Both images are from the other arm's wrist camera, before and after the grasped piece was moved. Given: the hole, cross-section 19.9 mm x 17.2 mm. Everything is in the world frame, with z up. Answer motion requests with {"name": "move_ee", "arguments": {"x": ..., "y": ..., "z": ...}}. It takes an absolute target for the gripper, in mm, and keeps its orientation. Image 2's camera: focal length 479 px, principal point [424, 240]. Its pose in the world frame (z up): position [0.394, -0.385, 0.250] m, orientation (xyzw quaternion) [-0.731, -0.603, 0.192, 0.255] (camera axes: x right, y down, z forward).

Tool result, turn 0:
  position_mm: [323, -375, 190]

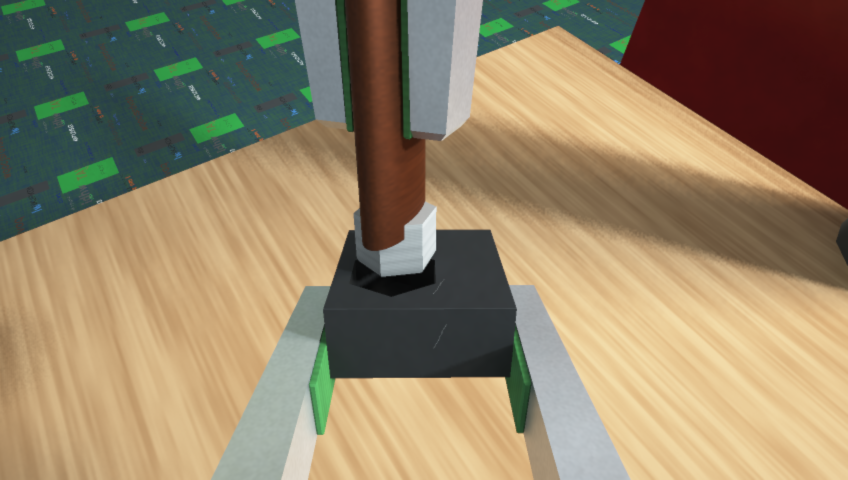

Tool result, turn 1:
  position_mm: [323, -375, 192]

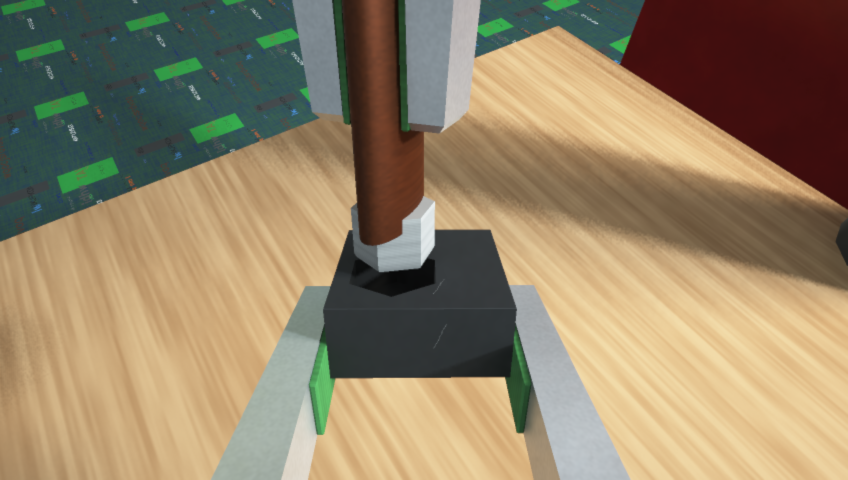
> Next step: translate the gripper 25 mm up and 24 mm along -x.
{"name": "move_ee", "arguments": {"x": 299, "y": -375, "z": 217}}
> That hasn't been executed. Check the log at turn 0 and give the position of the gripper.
[323, -375, 190]
